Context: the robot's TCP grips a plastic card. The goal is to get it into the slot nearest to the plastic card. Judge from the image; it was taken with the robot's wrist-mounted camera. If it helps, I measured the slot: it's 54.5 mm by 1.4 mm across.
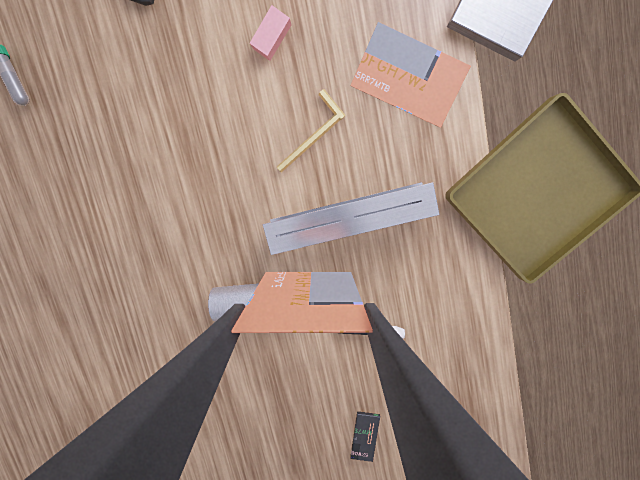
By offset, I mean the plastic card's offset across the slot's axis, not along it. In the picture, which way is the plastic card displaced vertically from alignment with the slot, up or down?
Down
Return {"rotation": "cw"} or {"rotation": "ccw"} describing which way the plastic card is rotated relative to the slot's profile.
{"rotation": "cw"}
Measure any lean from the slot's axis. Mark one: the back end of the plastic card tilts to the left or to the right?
right
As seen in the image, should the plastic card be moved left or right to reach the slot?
Left
